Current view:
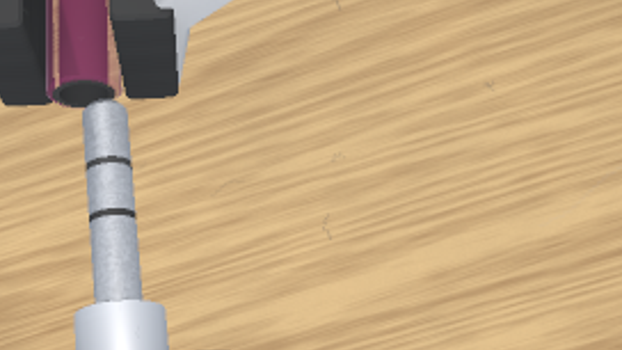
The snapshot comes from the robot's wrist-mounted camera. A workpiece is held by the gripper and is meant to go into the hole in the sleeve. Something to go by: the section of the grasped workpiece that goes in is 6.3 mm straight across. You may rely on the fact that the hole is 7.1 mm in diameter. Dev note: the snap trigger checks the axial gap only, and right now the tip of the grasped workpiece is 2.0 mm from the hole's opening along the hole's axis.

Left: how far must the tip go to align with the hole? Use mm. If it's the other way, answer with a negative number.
2.8
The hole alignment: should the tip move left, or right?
left
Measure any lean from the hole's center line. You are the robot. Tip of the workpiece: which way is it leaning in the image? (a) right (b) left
b
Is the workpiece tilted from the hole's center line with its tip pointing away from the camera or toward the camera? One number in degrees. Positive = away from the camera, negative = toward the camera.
2
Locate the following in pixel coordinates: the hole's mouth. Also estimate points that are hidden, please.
(84, 94)
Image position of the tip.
(104, 106)
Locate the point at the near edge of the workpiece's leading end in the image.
(104, 99)
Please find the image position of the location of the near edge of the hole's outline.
(83, 83)
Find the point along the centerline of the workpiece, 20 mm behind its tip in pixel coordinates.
(114, 240)
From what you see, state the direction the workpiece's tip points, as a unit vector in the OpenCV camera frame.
[-0.07, -0.94, 0.33]
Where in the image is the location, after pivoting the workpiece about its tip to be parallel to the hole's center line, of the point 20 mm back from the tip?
(107, 242)
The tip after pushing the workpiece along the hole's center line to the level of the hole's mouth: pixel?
(103, 93)
